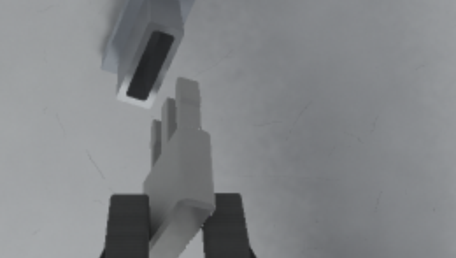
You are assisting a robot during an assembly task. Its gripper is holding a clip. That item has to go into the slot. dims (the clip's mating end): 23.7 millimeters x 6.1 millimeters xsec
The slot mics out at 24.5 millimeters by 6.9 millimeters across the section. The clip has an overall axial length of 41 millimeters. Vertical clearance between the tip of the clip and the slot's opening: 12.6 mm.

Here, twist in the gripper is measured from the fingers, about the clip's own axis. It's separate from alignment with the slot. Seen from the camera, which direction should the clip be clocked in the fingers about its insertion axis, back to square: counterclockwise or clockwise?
counterclockwise

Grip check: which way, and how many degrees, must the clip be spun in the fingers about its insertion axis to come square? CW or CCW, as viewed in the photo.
CCW 21.6°

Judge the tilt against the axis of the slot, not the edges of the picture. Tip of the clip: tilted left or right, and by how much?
Right by 3.0°

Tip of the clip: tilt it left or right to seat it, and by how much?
Left by 3.0°

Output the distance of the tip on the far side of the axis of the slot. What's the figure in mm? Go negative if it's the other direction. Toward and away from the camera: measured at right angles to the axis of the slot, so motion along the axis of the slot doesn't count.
5.1

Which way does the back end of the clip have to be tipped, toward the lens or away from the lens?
Toward the lens

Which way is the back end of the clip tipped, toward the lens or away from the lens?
Away from the lens

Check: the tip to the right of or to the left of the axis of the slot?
Right

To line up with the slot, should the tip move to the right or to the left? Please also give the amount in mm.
Left, 6.4 mm

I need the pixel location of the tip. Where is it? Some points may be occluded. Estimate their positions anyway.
(174,103)

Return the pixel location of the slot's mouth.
(149,66)

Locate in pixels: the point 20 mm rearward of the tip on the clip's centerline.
(175,161)

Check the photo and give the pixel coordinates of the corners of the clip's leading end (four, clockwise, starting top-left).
(178,76), (199,82), (170,129), (150,124)

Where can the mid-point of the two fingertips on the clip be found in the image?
(175,210)

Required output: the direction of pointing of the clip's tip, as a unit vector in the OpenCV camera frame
[-0.02, -0.64, 0.77]

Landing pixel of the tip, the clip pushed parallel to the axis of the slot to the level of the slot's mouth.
(172,79)

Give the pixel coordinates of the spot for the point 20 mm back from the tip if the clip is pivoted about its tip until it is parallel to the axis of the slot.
(178,149)
